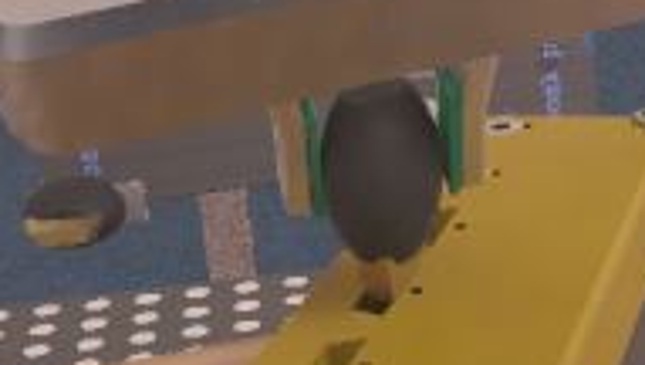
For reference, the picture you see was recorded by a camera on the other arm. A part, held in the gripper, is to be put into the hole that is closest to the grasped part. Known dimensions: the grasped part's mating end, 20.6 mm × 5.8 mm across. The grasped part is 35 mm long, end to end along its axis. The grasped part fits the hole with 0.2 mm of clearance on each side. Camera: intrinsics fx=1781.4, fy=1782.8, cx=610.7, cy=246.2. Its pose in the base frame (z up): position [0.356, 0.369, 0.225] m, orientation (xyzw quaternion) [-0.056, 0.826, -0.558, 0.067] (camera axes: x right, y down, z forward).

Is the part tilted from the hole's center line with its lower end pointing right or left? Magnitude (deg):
right, 1°
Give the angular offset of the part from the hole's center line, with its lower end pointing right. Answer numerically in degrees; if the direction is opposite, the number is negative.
1
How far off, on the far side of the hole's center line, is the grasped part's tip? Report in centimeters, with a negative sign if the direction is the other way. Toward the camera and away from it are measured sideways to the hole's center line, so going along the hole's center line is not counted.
0.10
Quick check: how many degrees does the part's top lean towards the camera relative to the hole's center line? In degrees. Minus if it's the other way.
4
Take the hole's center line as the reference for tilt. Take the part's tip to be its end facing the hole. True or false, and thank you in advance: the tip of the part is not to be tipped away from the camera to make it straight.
True
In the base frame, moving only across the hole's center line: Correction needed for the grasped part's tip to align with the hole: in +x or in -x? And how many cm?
+x, 0.18 cm
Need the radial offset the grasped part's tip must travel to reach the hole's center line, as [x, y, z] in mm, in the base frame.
[1.8, 1.6, 0.0]
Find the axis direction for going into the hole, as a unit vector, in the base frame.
[0.00, 0.00, -1.00]
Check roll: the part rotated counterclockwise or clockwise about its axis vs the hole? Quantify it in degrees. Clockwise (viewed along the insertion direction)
clockwise, 1°
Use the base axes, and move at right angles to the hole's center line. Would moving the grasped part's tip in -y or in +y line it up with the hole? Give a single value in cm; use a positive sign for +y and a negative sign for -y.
0.16
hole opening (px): (383, 290)
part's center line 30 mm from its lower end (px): (376, 115)
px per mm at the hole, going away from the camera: 2.3
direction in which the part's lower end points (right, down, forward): [0.05, 0.90, 0.43]
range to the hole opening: 30.0 cm
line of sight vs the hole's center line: 67°
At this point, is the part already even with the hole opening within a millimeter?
yes
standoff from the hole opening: 0.06 cm
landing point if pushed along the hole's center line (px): (395, 286)
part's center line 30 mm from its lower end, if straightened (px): (378, 112)
